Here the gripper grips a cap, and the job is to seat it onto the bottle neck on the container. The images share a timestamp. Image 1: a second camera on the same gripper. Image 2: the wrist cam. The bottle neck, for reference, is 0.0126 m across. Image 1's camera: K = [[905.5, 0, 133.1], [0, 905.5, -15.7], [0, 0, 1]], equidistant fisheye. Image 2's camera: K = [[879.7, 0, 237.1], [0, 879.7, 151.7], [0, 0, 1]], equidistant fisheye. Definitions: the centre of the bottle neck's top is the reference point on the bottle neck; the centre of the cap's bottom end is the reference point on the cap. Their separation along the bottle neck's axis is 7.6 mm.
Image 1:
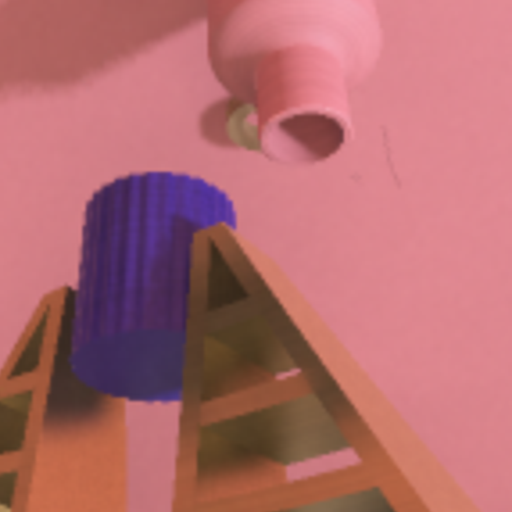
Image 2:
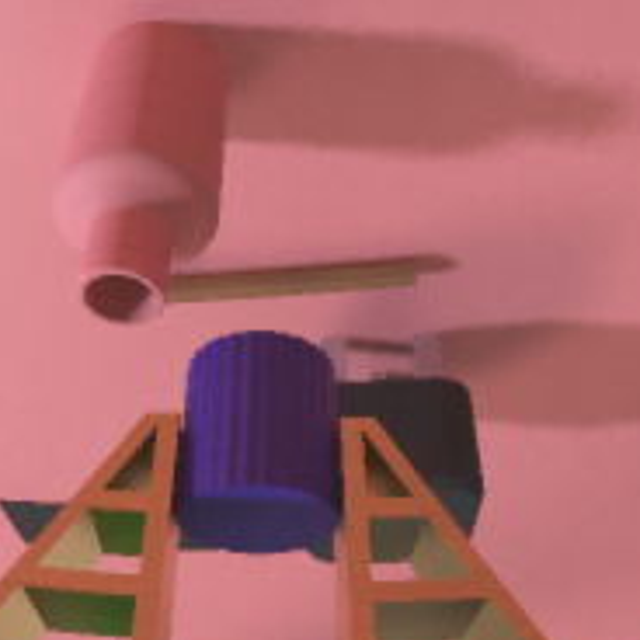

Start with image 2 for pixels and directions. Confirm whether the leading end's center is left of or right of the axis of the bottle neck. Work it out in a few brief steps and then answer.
Leading end at [261, 374], bottle neck at [119, 299]
Gap along the axis ≈ 7.6 mm
Pushed straight on, it lands at [262, 330]
Its miss has a component of 145.1 px right
Scale that way ≈ 7.18 px/mm
Offset = 145.1 / 7.18 = 20.2 mm
Answer: Right
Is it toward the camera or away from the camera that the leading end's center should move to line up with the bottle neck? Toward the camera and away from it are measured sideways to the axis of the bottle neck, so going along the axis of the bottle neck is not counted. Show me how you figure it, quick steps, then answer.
Image 2: leading end at [261, 374], bottle neck at [119, 299]
Image 1: leading end at [160, 217], bottle neck at [306, 139]
Let g be the gap along the axis, d the offset away from image 2's camera, and s the offset to the right in image 2
s ≈ 20.2 mm
In image 2 it looks 7.0 mm out along the axis: 0.78 g + 0.63 d - 0.07 s = 7.0
In image 1 it looks 8.3 mm out along the axis: 0.76 g - 0.6 d + 0.24 s = 8.3
Solving: g = 7.6 mm, d = 3.9 mm
Answer: Toward
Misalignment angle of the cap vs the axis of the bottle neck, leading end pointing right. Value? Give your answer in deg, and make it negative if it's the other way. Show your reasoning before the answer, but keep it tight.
Leading end at [261, 374]
20 mm back along its center line: [257, 505]
If it were straight, that would be at [257, 505]
The difference has a component of 0.0 px left
At about 8.15 px/mm, that's 0.0 / 8.15 = 0.0 mm
Its back end leans asin(0.0 / 20) = 0° that way
Answer: 0
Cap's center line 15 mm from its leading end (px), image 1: [157, 315]
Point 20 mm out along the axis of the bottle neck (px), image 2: [99, 421]
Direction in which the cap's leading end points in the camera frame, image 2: [0.04, -0.65, 0.76]
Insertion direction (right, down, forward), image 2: [0.04, -0.65, 0.76]
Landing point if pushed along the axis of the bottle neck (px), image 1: [161, 173]
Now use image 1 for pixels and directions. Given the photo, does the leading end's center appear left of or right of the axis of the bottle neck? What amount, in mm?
Left, 19.7 mm
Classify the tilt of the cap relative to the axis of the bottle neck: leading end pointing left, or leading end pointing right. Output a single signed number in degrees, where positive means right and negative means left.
0
